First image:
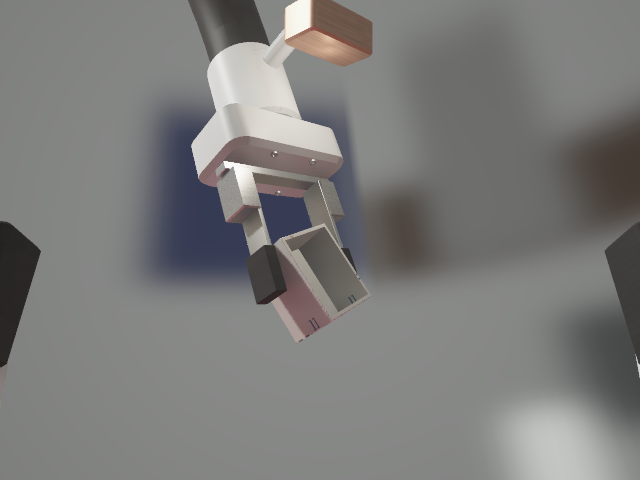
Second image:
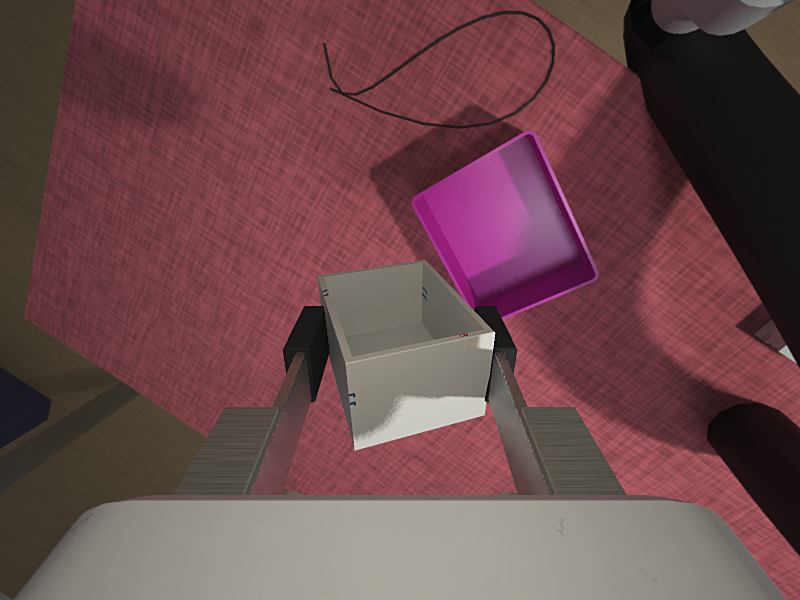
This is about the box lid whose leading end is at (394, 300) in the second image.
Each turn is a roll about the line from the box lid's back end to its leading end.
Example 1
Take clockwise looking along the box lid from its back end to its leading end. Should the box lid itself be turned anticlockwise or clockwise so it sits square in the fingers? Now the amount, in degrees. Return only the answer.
18° anticlockwise

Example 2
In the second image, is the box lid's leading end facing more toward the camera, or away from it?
Toward
